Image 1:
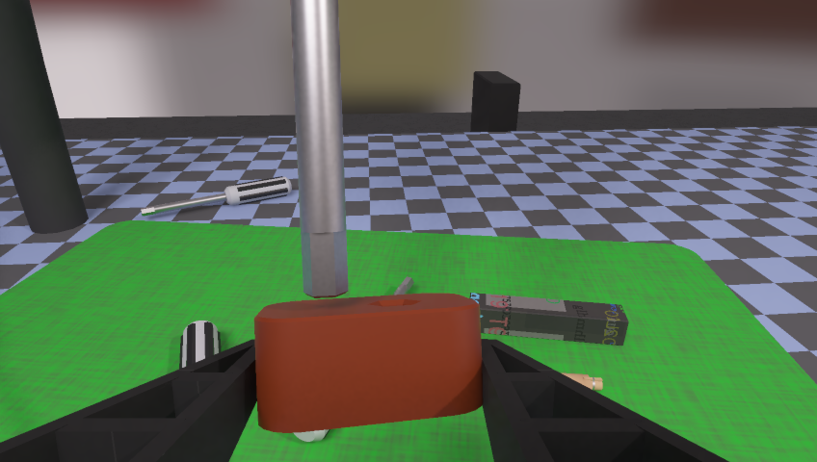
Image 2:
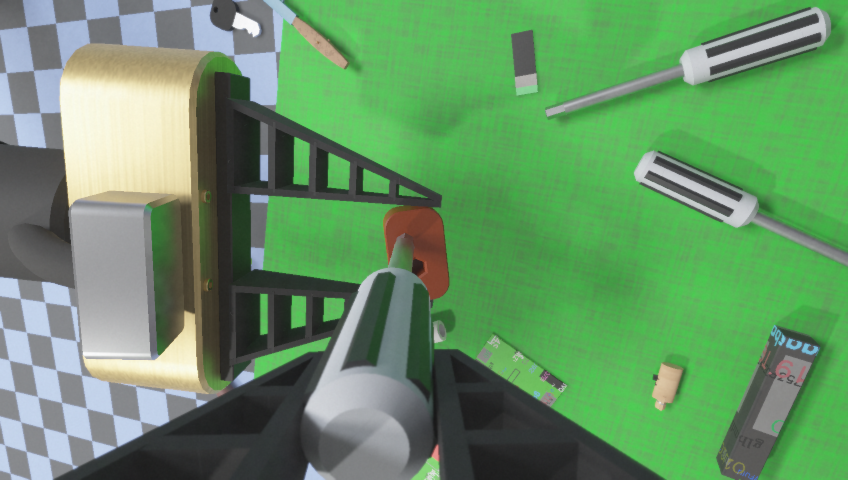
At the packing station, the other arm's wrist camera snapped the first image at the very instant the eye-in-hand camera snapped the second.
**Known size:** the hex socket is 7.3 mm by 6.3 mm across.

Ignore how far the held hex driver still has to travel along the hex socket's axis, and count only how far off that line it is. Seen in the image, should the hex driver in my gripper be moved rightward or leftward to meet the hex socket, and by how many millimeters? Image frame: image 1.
Rightward, 11.0 mm
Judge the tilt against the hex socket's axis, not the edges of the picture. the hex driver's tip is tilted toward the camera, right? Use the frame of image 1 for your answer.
no
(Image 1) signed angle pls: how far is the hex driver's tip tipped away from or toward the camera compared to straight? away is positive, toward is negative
+6.7°
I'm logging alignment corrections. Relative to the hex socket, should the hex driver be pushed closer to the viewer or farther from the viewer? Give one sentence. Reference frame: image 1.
It should be pushed farther from the viewer.
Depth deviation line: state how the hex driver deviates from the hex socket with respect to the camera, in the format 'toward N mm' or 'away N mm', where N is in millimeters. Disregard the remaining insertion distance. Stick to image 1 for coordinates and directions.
toward 3.9 mm
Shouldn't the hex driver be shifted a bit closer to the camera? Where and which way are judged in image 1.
No
